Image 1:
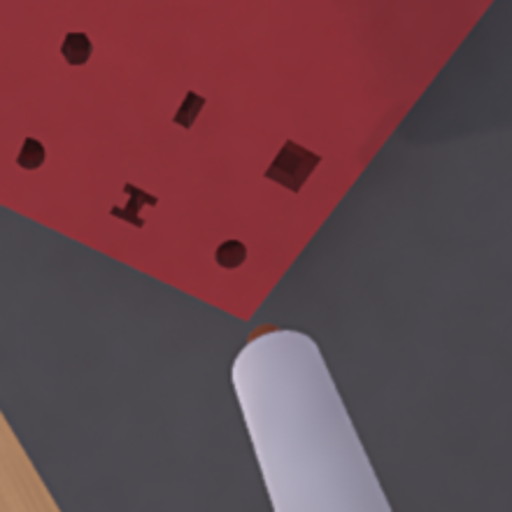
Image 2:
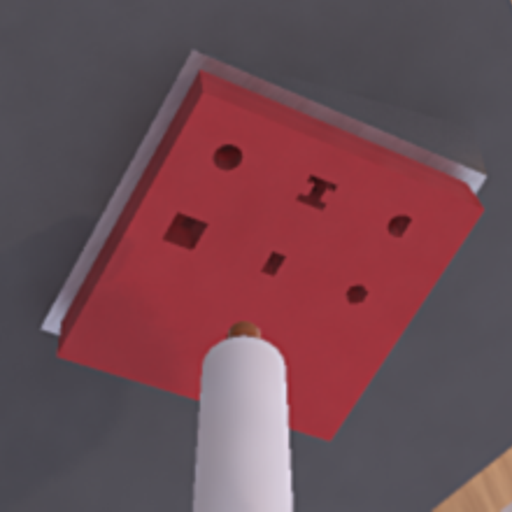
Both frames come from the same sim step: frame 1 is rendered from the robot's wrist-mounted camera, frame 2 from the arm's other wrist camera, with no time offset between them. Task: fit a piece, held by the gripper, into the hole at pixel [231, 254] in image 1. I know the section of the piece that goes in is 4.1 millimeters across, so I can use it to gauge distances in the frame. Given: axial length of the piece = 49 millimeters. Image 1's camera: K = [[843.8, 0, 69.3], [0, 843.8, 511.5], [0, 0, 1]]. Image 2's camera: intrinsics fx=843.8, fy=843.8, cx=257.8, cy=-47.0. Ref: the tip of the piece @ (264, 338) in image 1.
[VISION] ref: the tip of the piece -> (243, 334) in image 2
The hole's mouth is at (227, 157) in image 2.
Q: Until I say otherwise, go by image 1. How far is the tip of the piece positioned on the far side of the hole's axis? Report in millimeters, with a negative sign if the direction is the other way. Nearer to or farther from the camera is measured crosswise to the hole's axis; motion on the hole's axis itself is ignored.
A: -6.0

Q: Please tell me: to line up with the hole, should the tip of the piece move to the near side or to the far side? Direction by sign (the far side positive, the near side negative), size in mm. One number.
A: 6.0

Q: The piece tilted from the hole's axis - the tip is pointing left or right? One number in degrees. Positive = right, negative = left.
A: -7
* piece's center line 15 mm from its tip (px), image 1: (296, 422)
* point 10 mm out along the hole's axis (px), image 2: (234, 195)
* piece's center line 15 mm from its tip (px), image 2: (243, 438)
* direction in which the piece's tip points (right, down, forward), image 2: [-0.01, -0.31, 0.95]
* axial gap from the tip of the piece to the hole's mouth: 29.9 mm
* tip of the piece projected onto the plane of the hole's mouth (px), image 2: (221, 193)
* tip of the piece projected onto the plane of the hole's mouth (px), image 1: (243, 212)
